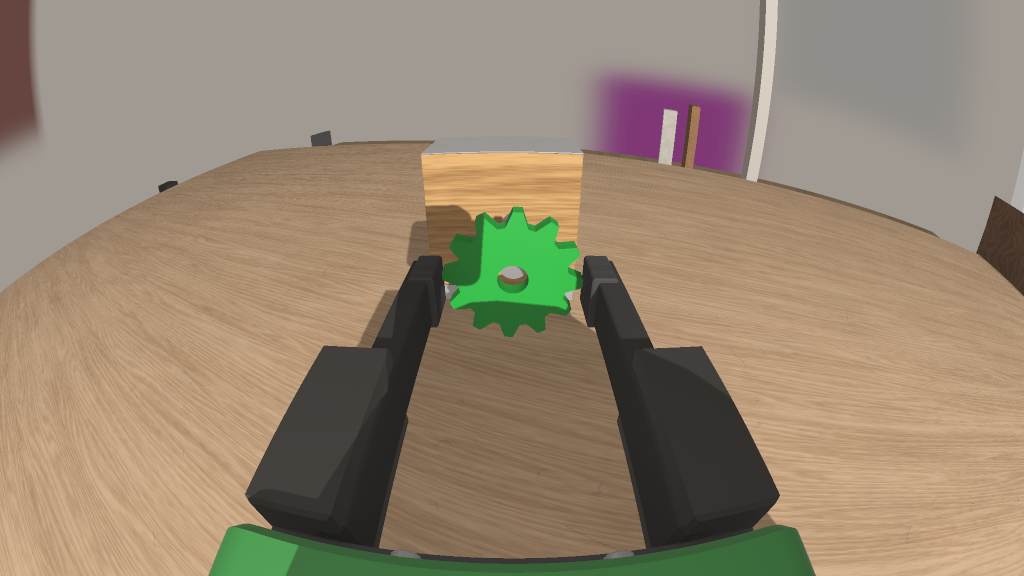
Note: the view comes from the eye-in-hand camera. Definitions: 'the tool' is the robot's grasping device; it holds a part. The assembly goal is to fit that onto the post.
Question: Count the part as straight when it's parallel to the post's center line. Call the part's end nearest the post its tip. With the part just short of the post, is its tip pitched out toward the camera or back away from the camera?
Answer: Back away from the camera

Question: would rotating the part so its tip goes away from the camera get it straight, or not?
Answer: no

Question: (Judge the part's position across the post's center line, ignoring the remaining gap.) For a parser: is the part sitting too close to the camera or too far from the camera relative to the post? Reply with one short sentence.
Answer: It is too far from the camera.

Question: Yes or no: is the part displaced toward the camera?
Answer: No
